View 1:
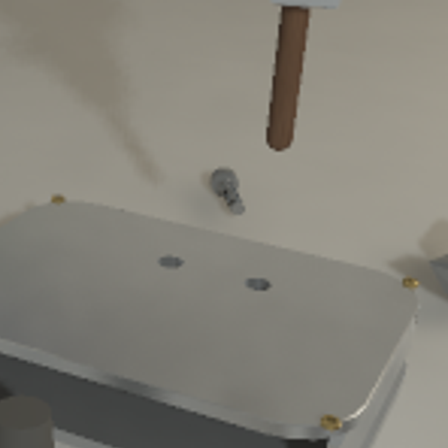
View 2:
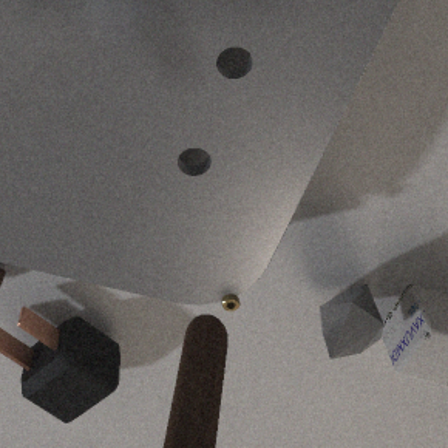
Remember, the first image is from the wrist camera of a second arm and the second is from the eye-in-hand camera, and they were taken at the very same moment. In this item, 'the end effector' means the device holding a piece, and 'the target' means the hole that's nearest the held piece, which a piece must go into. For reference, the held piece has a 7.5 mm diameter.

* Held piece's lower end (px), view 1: (278, 148)
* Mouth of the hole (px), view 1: (257, 284)
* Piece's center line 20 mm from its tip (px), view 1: (286, 86)
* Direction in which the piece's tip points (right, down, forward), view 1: [-0.01, 0.77, 0.64]
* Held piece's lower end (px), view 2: (209, 320)
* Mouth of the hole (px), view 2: (194, 162)
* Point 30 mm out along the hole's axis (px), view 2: (204, 258)
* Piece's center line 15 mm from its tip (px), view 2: (196, 402)
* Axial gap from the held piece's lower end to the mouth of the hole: 43.0 mm
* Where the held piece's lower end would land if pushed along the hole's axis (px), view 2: (193, 165)
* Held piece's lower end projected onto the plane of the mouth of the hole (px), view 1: (261, 284)
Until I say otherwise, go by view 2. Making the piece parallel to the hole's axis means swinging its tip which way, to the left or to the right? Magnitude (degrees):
13° left
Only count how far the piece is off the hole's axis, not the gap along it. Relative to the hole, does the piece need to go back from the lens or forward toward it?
Forward toward the lens, 1.1 mm.
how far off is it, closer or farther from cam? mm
farther, 1.1 mm
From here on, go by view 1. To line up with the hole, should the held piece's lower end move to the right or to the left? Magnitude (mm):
1.1 mm left
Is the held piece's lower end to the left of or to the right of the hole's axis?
Right
